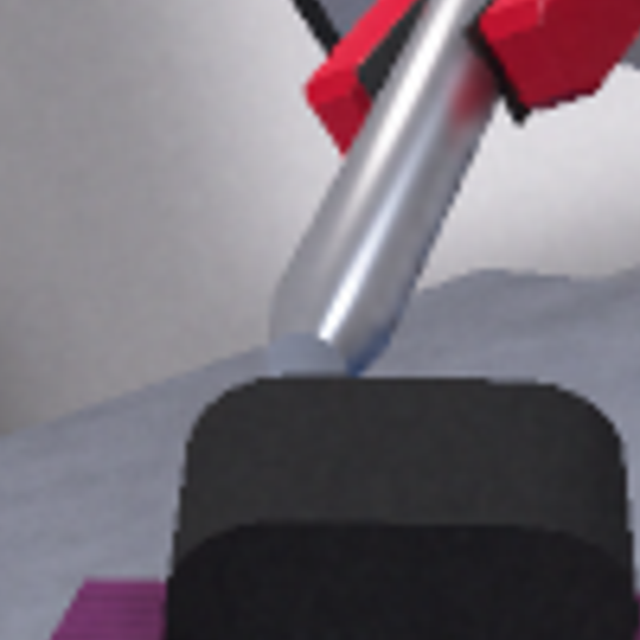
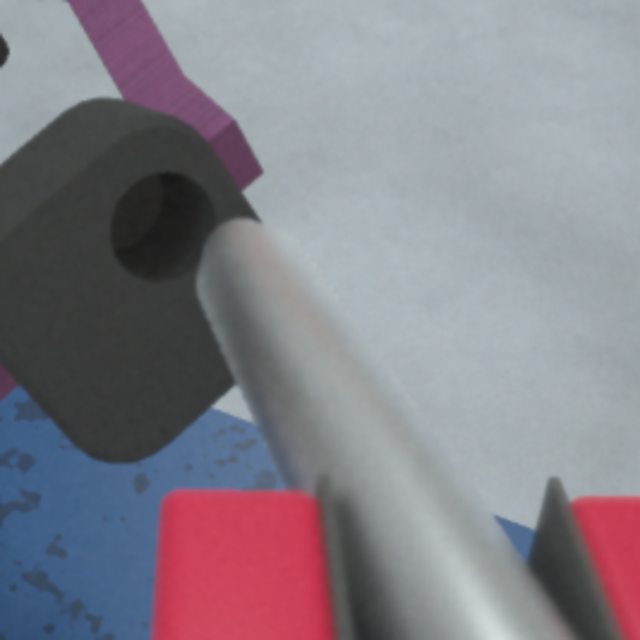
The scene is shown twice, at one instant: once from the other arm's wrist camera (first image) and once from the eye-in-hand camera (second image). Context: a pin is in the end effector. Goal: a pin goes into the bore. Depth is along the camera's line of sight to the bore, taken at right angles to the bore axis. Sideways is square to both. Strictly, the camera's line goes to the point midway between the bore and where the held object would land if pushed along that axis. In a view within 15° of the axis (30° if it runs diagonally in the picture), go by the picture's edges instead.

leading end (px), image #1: (307, 367)
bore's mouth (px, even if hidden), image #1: (317, 496)
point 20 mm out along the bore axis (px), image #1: (328, 343)
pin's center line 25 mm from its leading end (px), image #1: (389, 200)
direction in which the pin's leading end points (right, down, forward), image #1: [-0.28, 0.70, -0.66]
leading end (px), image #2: (238, 253)
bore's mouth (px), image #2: (163, 227)
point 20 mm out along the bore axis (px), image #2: (244, 275)
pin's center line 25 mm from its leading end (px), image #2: (309, 375)
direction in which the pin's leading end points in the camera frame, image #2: [-0.21, -0.50, 0.84]
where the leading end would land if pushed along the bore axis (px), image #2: (173, 217)
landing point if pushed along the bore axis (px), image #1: (296, 493)

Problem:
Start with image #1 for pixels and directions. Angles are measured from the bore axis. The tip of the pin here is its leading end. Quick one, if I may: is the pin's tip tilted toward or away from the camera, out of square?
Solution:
Away

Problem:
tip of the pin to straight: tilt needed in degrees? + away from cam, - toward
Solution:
-3.2°

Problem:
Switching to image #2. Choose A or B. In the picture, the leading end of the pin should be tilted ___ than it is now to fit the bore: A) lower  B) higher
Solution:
A

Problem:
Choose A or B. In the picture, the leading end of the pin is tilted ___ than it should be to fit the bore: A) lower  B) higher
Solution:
B

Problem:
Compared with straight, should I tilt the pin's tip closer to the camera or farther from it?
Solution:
Closer to the camera.

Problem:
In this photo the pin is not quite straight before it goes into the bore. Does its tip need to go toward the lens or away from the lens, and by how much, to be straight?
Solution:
Toward the lens, 7.5°
